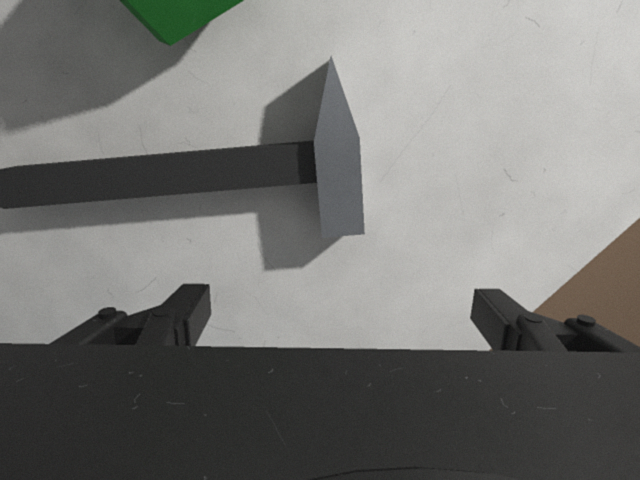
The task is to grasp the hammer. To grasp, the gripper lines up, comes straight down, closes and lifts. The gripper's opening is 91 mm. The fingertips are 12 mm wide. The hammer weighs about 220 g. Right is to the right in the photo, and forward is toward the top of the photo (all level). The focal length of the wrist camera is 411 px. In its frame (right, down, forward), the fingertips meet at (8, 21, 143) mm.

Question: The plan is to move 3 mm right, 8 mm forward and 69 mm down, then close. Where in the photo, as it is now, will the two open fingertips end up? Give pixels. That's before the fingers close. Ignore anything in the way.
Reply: (249, 224) and (430, 227)

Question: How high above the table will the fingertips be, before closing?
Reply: 5 mm

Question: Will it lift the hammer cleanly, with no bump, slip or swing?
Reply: Yes.
